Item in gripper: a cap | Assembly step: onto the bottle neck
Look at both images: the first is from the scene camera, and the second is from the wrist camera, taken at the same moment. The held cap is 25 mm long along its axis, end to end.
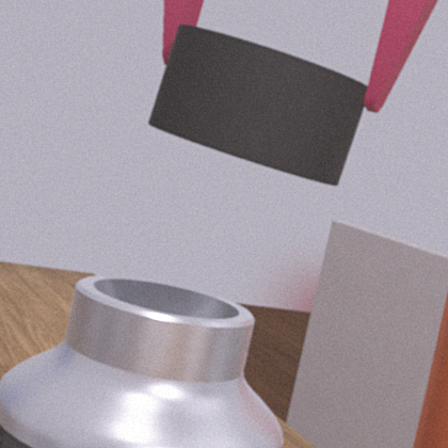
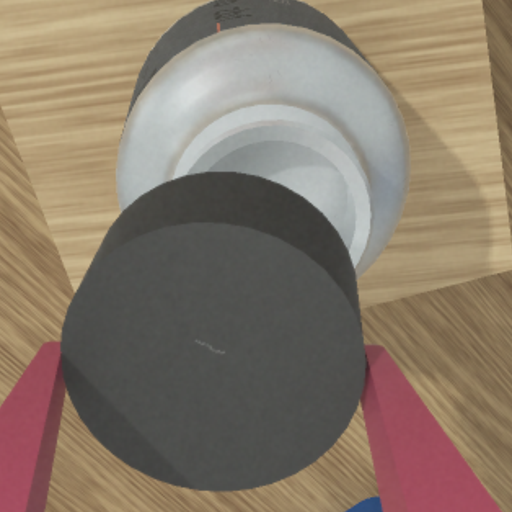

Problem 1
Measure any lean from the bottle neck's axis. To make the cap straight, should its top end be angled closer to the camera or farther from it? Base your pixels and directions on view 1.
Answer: It should be angled farther from the camera.
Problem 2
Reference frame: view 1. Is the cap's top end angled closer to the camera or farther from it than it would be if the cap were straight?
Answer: It's angled closer to the camera.
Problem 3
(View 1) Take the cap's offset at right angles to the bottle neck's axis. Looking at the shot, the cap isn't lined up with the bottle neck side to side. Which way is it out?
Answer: Right
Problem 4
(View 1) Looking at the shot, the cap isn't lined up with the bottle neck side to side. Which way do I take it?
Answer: Left
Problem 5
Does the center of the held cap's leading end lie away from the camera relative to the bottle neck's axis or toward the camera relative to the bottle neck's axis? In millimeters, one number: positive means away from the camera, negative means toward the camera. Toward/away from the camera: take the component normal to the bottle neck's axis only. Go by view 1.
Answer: -3.6
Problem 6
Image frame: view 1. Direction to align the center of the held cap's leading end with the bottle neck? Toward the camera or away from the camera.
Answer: Away
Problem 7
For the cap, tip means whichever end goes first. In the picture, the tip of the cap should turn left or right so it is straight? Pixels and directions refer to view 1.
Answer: right
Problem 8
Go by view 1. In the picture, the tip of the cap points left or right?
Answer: left
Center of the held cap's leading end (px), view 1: [243, 154]
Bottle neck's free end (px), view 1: [167, 297]
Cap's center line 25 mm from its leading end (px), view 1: [274, 58]
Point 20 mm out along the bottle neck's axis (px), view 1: [183, 221]
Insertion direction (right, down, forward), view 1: [-0.22, 0.97, 0.07]
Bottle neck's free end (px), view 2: [270, 225]
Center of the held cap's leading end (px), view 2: [222, 302]
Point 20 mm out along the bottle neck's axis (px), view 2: [277, 260]
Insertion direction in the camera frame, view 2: [0.02, -0.51, 0.86]
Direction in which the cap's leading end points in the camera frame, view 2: [0.12, -0.51, 0.85]
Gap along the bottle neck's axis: 39.7 mm
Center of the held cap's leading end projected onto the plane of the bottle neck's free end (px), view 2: [218, 225]
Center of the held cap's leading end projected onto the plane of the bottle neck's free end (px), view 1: [209, 309]
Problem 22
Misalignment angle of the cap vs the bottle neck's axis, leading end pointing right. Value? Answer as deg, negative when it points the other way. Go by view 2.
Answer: 5.8
